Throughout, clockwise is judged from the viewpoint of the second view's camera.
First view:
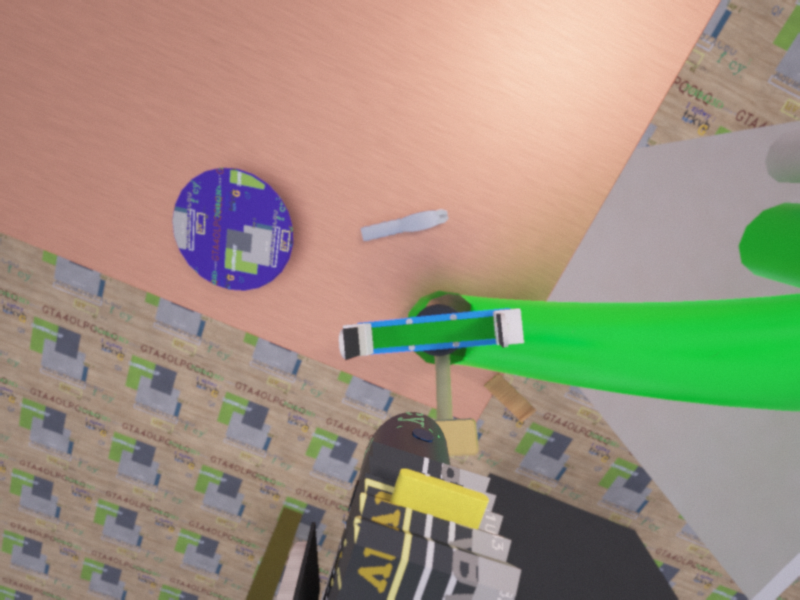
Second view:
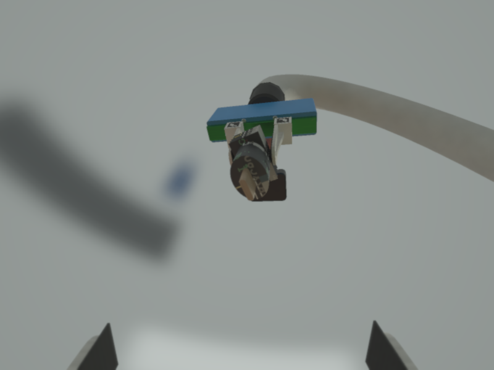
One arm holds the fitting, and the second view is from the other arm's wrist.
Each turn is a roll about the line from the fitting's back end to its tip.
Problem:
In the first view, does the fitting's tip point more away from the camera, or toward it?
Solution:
Away
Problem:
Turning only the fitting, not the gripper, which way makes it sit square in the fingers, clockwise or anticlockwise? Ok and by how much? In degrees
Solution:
17° clockwise
